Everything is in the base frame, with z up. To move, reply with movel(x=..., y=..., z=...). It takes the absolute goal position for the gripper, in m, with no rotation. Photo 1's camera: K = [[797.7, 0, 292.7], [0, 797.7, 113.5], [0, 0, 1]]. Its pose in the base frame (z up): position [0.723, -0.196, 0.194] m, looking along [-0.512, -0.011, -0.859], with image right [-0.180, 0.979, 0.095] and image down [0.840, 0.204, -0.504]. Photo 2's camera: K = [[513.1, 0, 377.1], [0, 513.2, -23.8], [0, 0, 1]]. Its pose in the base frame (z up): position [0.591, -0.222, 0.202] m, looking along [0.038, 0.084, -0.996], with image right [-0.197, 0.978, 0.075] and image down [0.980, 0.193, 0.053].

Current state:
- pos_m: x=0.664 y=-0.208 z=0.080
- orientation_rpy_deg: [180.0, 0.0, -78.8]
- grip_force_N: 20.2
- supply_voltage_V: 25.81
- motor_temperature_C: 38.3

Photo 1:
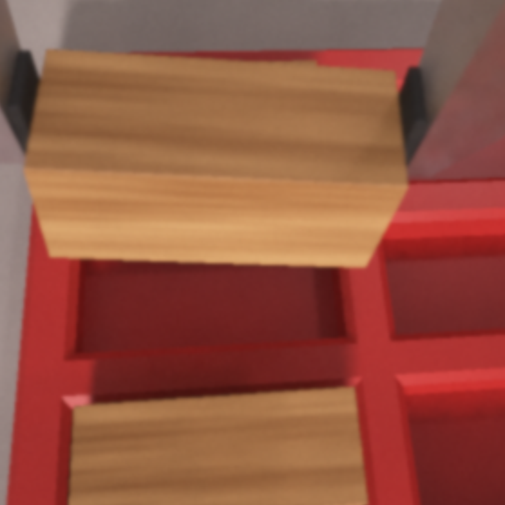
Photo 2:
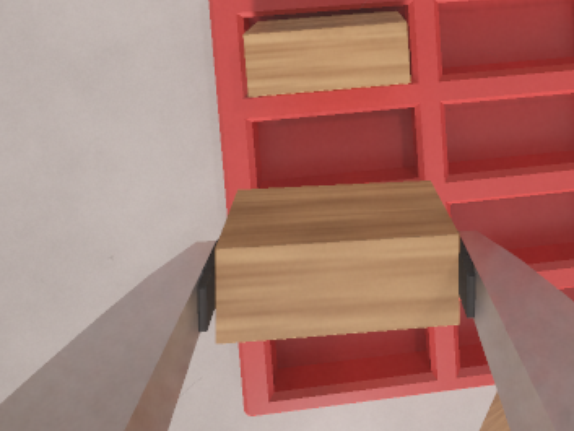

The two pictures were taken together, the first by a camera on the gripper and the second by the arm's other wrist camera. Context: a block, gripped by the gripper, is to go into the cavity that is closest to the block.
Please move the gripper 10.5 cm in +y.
movel(x=0.664, y=-0.103, z=0.080)
